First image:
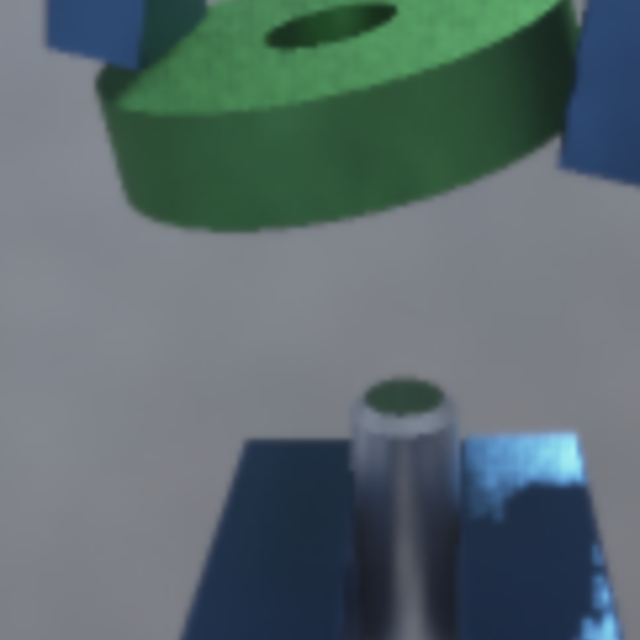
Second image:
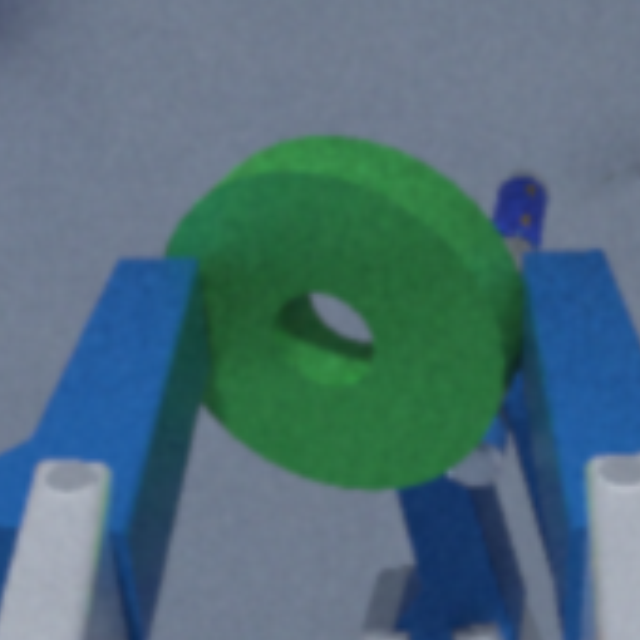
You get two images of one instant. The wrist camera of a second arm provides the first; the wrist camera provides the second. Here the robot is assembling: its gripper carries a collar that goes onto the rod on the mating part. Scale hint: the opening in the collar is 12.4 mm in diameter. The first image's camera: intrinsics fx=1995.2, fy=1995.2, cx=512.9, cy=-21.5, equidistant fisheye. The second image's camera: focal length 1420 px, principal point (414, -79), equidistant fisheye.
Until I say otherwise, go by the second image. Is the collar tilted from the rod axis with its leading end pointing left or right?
right

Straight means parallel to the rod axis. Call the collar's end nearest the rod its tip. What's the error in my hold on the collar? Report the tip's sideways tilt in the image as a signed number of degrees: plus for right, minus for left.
11°

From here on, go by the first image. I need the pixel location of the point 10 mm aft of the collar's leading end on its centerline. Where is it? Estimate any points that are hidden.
(331, 30)

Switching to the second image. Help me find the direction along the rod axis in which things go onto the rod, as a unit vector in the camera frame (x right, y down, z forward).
[0.15, -0.25, 0.96]

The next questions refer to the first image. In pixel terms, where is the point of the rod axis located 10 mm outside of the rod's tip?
(399, 278)

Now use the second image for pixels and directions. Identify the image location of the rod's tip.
(472, 468)

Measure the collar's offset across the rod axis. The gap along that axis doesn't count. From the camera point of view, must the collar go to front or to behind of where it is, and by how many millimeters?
To behind, 27.3 mm

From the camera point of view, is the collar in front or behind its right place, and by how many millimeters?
In front, 27.3 mm

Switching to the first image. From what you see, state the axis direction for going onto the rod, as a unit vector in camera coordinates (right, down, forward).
[0.01, 0.96, 0.29]

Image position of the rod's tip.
(403, 397)

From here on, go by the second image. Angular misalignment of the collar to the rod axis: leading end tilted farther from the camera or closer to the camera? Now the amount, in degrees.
3° closer

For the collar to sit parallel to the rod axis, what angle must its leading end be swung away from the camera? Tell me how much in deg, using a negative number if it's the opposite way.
3

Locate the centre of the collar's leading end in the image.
(357, 297)

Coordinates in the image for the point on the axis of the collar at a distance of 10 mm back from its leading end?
(324, 338)

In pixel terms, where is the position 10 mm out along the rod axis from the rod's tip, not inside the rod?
(464, 512)

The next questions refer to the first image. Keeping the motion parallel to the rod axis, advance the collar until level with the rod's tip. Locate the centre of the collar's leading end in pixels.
(359, 222)

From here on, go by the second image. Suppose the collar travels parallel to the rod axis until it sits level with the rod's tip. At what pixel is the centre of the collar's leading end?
(369, 263)

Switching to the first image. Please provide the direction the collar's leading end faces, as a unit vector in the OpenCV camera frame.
[0.20, 0.95, 0.25]

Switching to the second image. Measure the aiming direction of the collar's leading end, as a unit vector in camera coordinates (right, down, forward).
[0.33, -0.25, 0.91]

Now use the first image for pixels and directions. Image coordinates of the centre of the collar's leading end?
(356, 135)
